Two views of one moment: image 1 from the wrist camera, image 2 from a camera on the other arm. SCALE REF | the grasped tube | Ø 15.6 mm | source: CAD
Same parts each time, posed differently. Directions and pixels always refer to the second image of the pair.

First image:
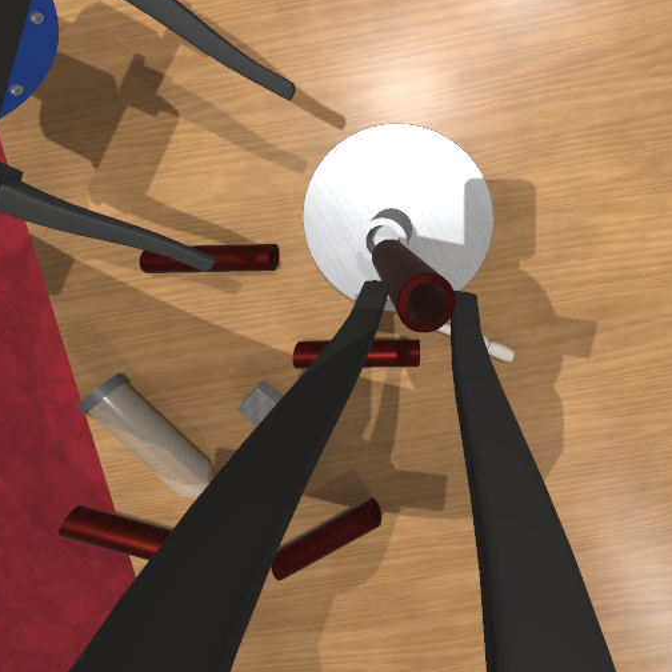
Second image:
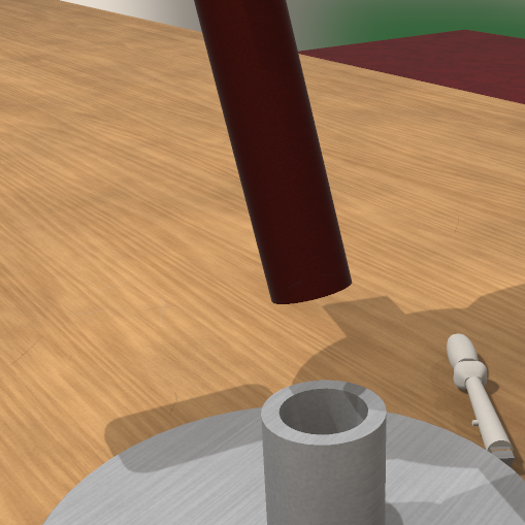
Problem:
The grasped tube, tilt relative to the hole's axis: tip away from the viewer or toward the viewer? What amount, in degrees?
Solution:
toward, 12°
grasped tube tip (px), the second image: [311, 291]

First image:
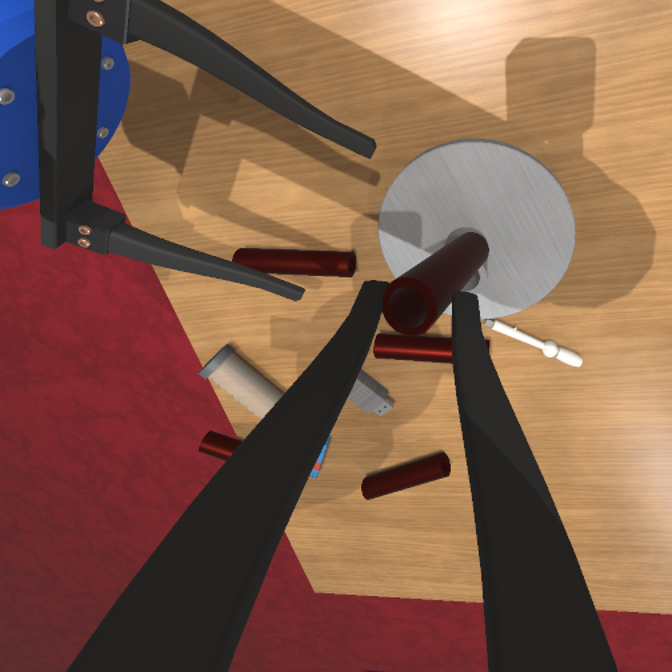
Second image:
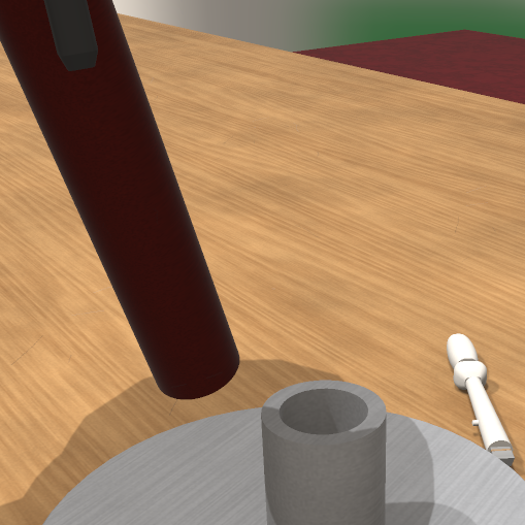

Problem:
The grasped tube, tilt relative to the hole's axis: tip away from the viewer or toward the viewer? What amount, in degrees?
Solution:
away, 16°
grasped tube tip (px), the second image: [197, 367]

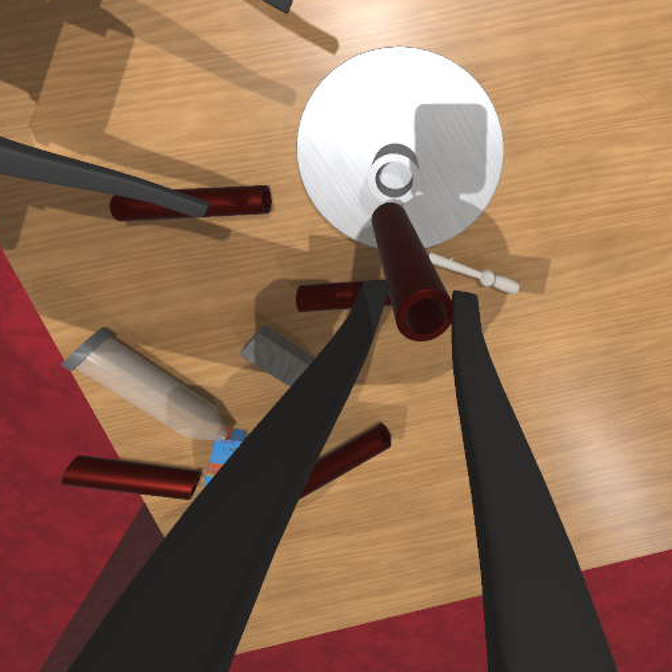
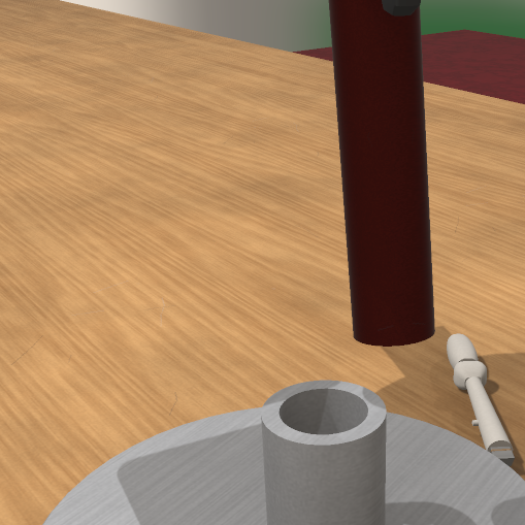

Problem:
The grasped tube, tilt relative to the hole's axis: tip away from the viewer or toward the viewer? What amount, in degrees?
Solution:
toward, 9°
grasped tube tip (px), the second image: [394, 333]
